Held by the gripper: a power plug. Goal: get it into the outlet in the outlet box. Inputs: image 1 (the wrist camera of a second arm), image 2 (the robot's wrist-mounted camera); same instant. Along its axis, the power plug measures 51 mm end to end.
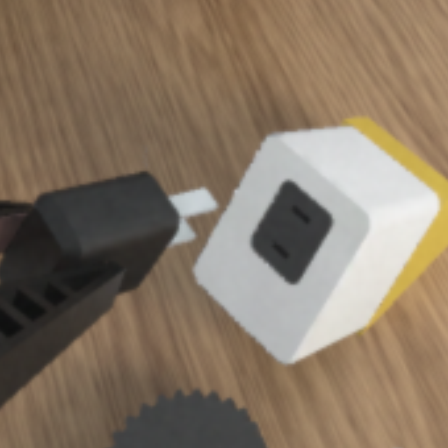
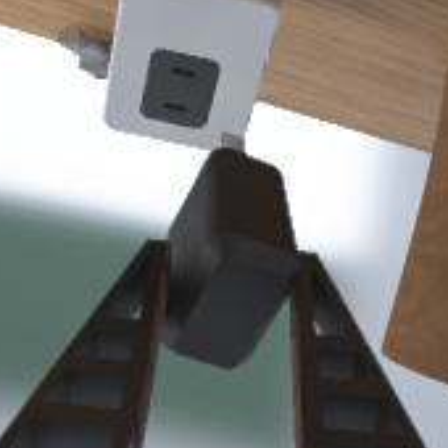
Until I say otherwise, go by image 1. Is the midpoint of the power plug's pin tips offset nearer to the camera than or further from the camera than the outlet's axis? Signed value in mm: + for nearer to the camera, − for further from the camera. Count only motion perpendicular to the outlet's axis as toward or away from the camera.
-10
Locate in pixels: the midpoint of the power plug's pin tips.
(200, 213)
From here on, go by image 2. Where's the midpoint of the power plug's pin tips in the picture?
(222, 156)
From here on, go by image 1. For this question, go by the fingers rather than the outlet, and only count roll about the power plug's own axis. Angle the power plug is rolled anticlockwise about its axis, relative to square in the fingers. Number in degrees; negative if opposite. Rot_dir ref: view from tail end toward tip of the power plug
-21.5
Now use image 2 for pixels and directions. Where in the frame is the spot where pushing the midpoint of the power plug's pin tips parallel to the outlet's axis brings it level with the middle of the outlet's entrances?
(228, 100)
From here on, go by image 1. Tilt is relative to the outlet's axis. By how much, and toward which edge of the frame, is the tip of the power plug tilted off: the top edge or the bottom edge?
2.8° toward the top edge
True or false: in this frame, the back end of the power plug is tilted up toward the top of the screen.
False
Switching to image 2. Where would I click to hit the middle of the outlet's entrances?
(179, 90)
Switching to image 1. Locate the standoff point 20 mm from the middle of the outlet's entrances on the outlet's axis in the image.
(247, 244)
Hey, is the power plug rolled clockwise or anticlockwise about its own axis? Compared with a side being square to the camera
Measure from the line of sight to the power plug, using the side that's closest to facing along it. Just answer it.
Anticlockwise
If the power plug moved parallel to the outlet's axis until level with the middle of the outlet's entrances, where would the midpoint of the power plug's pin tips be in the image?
(255, 202)
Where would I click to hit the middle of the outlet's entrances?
(290, 232)
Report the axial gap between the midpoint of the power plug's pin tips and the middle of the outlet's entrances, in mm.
24 mm
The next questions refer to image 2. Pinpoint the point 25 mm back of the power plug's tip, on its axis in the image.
(225, 220)
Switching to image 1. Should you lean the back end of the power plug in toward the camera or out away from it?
toward
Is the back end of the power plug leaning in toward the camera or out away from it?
away
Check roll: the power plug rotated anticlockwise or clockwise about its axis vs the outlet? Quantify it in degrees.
Clockwise, 11.5°
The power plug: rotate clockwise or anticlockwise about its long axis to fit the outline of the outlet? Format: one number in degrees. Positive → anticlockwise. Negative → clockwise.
11.5
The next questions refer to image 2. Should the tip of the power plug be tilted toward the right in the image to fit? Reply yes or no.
yes
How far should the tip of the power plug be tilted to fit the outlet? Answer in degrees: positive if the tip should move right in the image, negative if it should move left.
+3.7°
